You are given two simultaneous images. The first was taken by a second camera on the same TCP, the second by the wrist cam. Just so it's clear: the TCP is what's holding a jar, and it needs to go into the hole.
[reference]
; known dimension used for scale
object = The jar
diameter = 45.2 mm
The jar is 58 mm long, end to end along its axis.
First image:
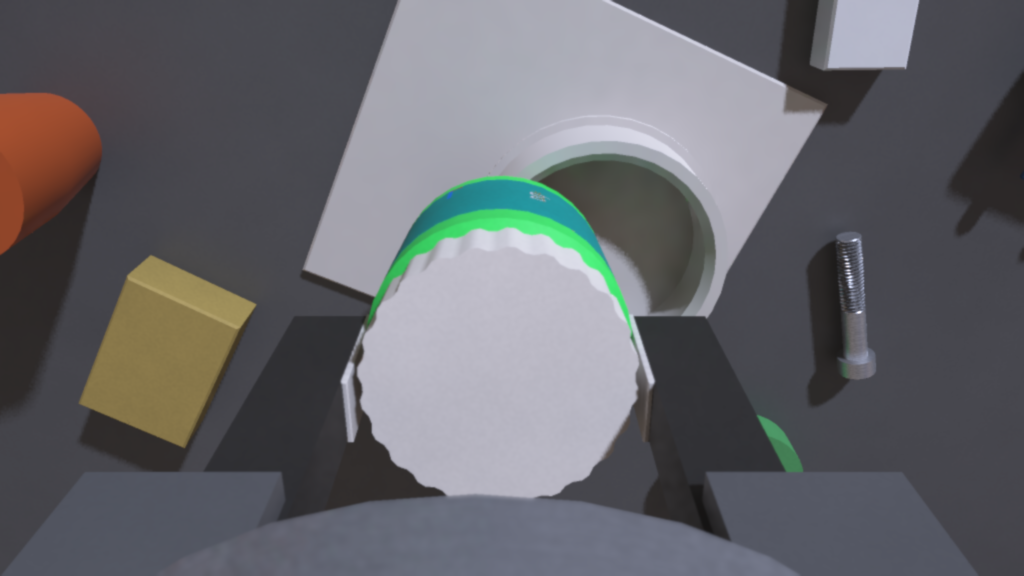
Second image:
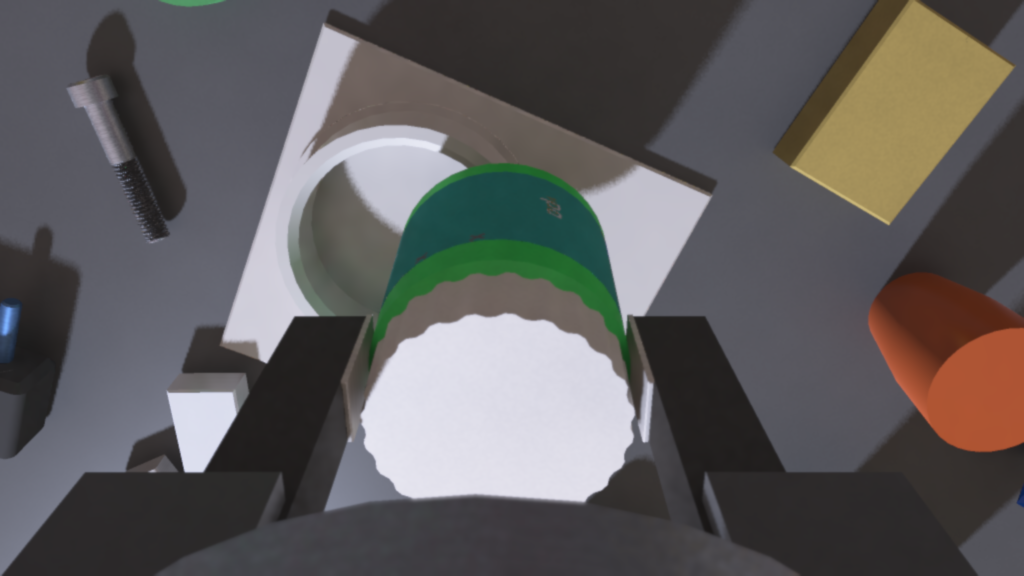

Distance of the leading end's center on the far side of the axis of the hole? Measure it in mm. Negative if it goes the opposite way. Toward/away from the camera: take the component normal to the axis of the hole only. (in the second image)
-5
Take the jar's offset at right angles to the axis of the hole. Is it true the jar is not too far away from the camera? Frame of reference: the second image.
Yes
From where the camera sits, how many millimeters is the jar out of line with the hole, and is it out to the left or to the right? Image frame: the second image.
22 mm, to the right
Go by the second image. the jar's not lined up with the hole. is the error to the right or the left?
to the right
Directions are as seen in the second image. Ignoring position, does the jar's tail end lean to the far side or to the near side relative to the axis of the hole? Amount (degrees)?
far side, 7°
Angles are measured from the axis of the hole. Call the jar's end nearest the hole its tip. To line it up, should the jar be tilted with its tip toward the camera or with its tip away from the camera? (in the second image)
Tilt it 7° with its tip away from the camera.
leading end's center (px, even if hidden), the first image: [501, 274]
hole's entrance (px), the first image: [600, 266]
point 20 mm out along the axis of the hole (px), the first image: [611, 303]
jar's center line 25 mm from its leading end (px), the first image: [500, 311]
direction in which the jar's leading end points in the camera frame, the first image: [-0.01, -0.30, 0.95]
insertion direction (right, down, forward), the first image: [0.00, -0.41, 0.91]
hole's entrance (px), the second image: [403, 252]
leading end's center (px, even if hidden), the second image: [503, 255]
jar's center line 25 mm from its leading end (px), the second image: [501, 316]
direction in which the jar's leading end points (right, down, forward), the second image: [0.01, -0.51, 0.86]
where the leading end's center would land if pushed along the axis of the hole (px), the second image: [503, 250]
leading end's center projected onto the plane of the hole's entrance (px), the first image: [501, 268]
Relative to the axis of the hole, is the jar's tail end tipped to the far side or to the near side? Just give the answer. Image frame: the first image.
near side
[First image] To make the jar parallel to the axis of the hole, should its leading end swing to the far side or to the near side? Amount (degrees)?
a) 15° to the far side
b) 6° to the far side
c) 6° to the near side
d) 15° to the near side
c
